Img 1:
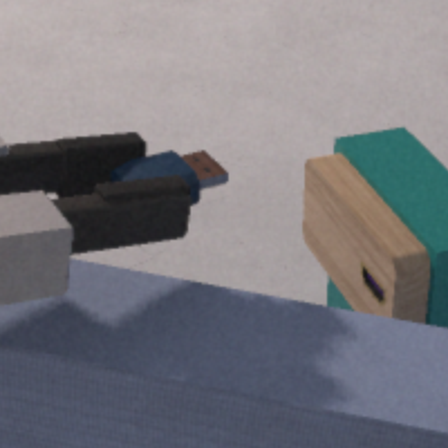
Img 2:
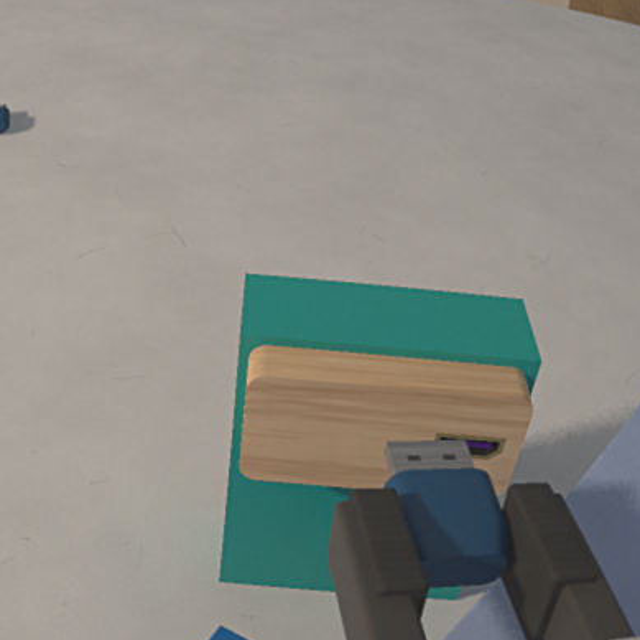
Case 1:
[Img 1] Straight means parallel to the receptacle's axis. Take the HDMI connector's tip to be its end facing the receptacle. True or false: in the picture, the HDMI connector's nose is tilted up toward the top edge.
True

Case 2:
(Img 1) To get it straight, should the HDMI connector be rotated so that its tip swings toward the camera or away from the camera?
Toward the camera

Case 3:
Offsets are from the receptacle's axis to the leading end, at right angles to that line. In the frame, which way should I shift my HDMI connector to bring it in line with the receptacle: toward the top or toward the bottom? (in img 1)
bottom

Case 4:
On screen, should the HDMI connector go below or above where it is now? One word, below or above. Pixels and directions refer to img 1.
below

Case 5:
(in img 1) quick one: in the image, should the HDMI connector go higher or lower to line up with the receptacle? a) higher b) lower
b
